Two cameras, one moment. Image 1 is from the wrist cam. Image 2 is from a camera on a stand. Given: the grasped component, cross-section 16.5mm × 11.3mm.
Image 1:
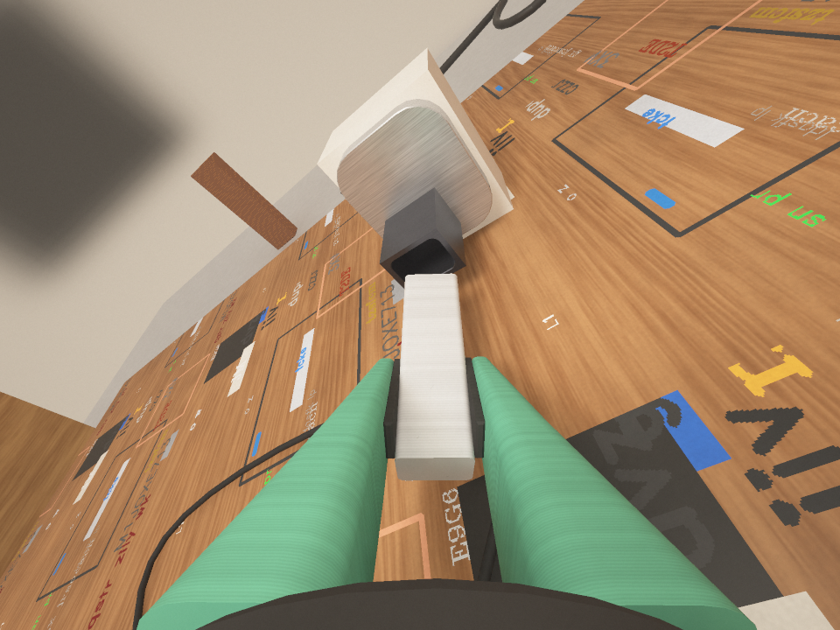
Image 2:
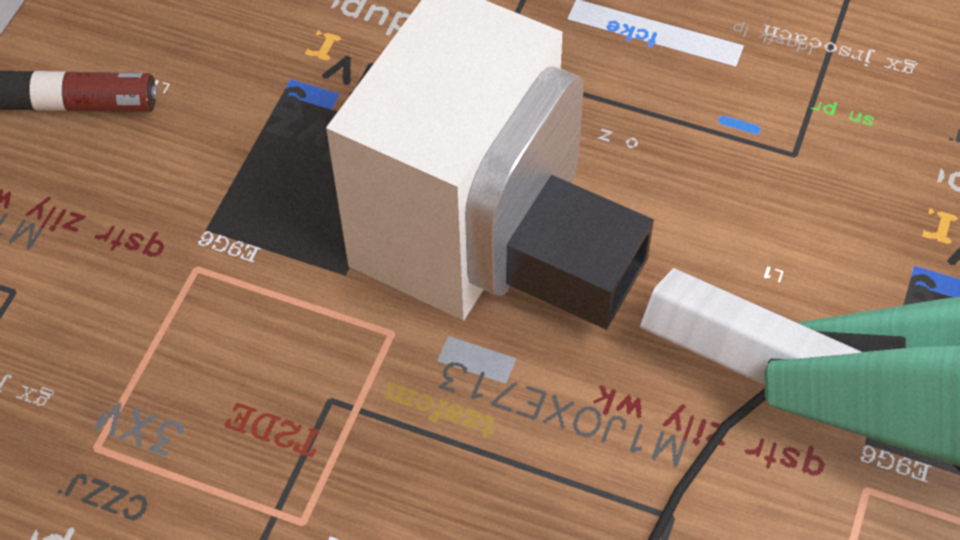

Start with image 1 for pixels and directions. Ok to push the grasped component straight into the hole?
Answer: Not yet. Twist the grasped component 34° counterclockwise, as seen from its back end. Move the grasped component 2.7 mm left and 3.7 mm toward the camera. Then guide it straight in.
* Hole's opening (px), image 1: (422, 264)
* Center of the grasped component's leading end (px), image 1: (431, 287)
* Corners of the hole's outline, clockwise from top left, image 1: (387, 264), (434, 236), (458, 264), (412, 290)
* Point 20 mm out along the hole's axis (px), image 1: (422, 306)
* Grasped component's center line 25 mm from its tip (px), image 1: (432, 346)
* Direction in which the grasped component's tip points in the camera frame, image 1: [0.01, -0.71, 0.71]
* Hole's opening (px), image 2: (630, 275)
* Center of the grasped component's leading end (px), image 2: (657, 297)
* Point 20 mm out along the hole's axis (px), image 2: (707, 309)
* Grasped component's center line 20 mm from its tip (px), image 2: (734, 332)
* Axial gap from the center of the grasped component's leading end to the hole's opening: 7.5 mm
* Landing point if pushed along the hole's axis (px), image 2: (629, 284)
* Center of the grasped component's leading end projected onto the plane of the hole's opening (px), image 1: (430, 273)

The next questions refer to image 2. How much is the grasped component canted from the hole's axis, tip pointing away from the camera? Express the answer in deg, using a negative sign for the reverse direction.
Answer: 0
